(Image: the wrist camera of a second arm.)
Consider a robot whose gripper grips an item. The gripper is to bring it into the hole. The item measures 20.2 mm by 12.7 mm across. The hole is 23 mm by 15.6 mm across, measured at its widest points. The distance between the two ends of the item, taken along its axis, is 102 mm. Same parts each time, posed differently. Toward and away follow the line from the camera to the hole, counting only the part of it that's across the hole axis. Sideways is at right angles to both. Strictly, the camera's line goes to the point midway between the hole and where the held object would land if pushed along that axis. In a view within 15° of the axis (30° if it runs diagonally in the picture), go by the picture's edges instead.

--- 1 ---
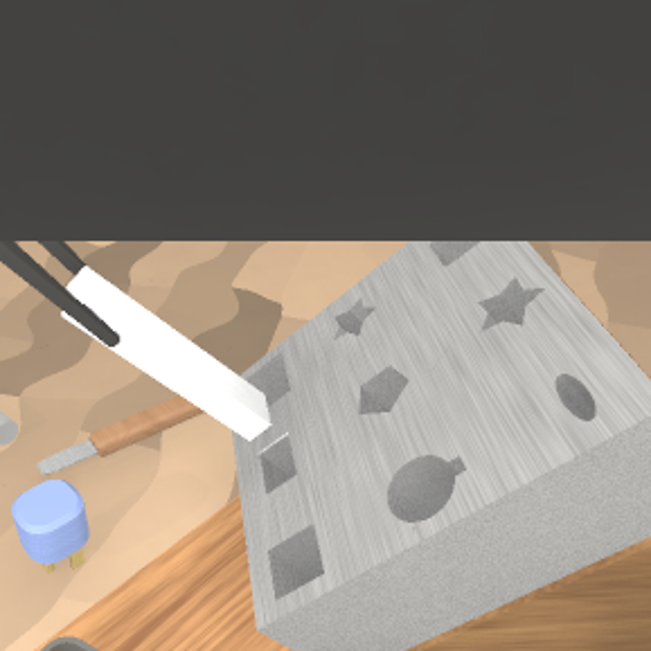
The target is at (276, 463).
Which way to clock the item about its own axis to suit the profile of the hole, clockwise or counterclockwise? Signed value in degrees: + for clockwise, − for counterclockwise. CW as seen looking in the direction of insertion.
0
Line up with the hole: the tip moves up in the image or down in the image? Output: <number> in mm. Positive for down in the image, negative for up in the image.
10.8
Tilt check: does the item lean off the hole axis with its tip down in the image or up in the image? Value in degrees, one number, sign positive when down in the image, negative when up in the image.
-2
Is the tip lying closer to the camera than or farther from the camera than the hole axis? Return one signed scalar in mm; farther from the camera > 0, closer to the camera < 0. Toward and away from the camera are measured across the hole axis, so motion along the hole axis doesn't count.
29.5
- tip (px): (258, 418)
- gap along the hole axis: 0.5 mm

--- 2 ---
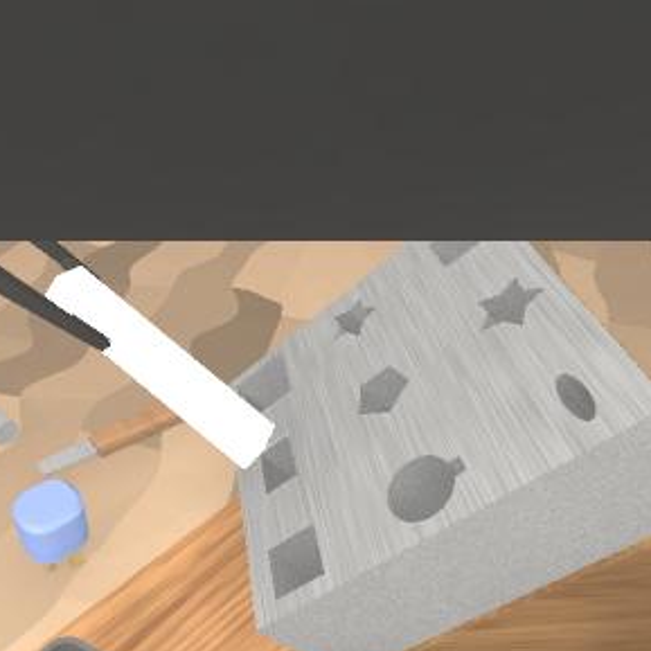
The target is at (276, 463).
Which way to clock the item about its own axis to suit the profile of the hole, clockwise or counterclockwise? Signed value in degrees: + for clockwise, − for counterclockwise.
0
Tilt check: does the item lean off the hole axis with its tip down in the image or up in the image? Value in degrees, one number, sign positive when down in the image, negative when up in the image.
4
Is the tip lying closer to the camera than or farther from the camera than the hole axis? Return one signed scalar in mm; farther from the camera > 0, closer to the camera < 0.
-5.8
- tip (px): (261, 447)
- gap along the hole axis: 14.7 mm

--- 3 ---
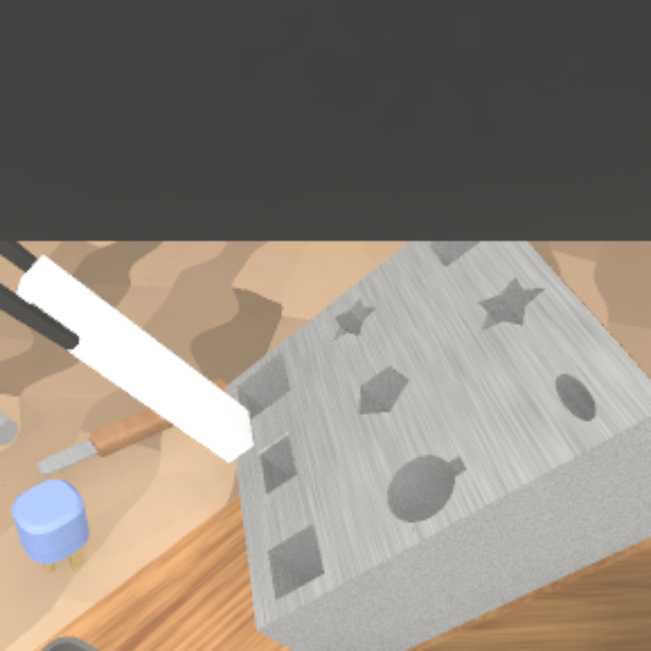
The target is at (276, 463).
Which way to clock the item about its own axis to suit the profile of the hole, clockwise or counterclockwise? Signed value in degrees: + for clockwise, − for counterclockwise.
0
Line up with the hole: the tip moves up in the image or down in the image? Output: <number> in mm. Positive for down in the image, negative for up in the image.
0.0
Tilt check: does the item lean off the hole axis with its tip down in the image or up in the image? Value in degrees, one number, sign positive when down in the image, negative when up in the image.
0
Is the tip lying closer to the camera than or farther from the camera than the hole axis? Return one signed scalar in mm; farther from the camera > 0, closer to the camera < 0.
0.0
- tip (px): (239, 436)
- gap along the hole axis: 21.9 mm
